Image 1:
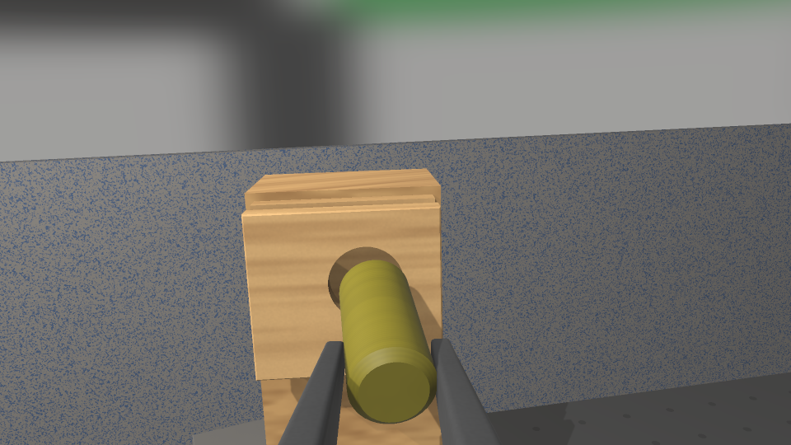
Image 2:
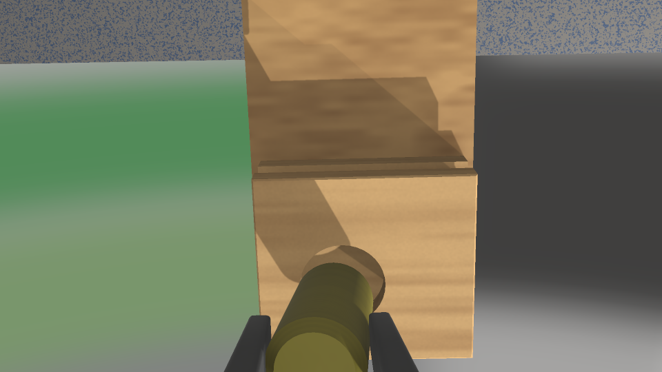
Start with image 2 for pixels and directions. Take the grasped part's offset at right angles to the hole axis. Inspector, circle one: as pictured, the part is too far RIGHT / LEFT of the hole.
Left
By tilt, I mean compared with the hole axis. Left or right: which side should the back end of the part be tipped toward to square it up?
Right
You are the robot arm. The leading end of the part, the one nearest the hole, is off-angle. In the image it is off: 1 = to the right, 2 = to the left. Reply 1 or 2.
1
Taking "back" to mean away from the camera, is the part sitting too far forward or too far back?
too far back
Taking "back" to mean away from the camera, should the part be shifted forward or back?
forward
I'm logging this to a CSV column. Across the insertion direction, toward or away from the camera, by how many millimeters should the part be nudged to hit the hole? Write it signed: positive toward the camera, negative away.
0.7
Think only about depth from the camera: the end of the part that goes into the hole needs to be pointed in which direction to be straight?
Toward the camera
